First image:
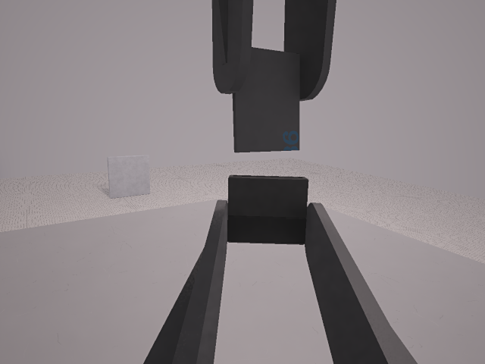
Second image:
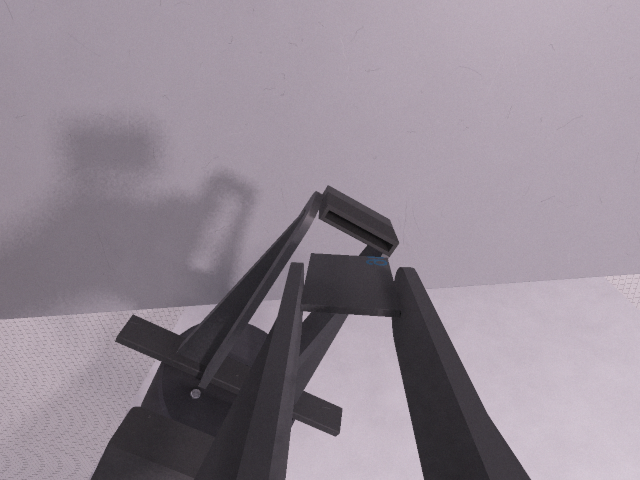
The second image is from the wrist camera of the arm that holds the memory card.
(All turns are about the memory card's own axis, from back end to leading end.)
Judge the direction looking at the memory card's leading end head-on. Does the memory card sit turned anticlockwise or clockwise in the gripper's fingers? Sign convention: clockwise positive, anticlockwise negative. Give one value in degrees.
0
